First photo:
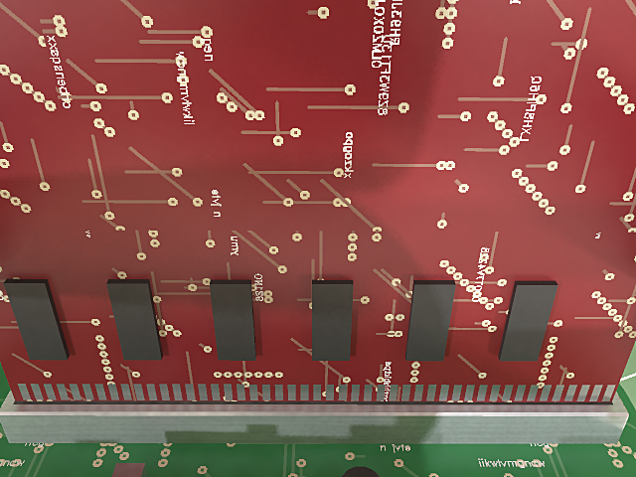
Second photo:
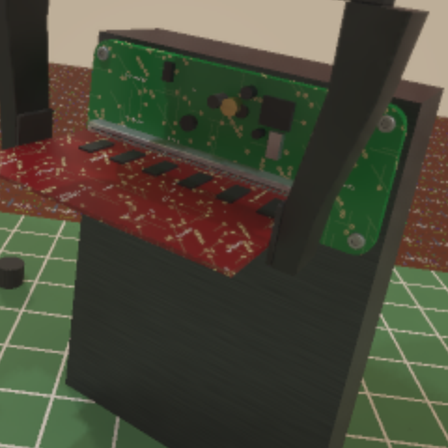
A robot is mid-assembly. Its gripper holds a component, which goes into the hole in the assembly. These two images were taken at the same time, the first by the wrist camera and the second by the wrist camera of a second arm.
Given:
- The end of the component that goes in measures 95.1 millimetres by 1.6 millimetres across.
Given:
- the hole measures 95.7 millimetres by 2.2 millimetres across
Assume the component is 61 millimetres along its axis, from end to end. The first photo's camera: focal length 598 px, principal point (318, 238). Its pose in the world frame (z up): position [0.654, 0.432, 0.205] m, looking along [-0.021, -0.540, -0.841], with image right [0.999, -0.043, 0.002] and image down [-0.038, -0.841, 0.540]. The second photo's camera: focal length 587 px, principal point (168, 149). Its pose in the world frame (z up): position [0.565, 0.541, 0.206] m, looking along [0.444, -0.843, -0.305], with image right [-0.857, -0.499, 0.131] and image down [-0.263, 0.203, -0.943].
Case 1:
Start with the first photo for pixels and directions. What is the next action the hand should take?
It's lined up and straight, so guide it straight in.
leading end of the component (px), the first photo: (314, 398)
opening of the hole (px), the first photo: (314, 399)
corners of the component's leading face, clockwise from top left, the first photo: (34, 394), (592, 395), (596, 402), (30, 401)
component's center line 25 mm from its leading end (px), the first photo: (314, 271)
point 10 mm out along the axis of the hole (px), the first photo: (314, 353)
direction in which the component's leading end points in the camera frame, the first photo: [-0.01, 0.84, 0.54]
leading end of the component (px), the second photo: (191, 163)
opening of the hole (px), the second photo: (192, 163)
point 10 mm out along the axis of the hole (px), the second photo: (177, 169)
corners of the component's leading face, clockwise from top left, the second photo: (96, 129), (310, 200), (309, 204), (95, 133)
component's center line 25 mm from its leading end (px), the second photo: (153, 179)
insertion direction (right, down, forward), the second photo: [0.54, -0.19, 0.82]
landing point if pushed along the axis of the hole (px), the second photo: (192, 163)
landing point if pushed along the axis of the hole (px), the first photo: (314, 399)
